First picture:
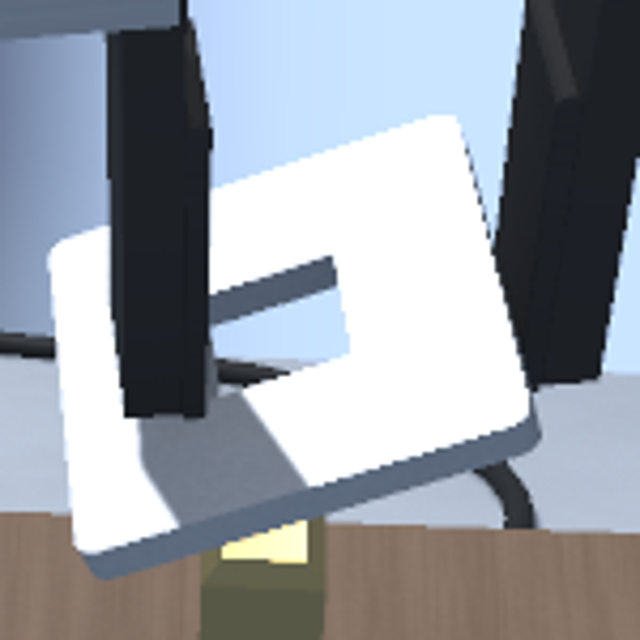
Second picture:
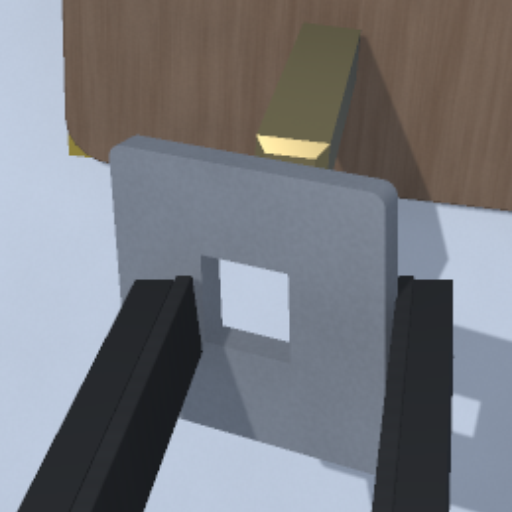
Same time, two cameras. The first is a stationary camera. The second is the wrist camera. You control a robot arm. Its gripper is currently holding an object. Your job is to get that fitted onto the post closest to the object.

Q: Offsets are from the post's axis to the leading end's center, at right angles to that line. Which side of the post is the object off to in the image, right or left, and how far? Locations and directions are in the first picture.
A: Right, 1 mm
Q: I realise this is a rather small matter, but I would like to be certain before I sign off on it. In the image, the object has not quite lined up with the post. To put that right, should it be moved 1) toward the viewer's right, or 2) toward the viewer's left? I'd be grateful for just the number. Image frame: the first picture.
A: 2
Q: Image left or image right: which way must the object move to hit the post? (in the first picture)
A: Image left
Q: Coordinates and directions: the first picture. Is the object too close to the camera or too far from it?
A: Too close
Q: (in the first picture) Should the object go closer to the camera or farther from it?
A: Farther
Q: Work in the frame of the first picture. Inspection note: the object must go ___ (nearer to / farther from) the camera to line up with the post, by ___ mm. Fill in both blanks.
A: Farther from, 1 mm
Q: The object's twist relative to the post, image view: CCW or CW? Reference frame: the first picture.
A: CCW
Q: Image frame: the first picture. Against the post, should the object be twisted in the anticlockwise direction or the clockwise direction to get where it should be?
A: clockwise
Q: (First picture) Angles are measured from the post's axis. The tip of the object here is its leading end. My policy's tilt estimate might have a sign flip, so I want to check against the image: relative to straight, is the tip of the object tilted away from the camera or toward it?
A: The tip is tilted toward the camera.
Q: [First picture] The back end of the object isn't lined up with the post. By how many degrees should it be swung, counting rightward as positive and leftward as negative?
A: +20°
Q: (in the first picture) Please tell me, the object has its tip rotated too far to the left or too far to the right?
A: Too far to the right.
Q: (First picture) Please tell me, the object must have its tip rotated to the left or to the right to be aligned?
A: To the left.
